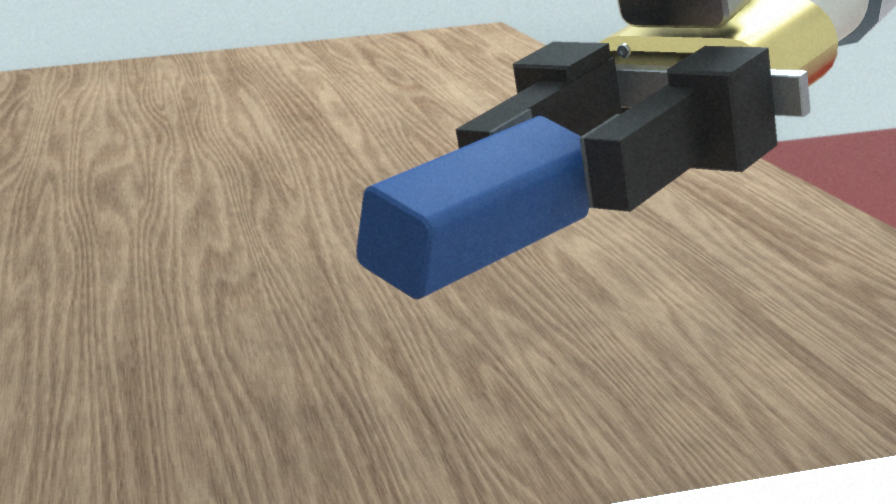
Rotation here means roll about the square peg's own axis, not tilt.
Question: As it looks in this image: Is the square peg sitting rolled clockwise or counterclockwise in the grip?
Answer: clockwise
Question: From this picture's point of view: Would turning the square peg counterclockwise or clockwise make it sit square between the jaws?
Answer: counterclockwise
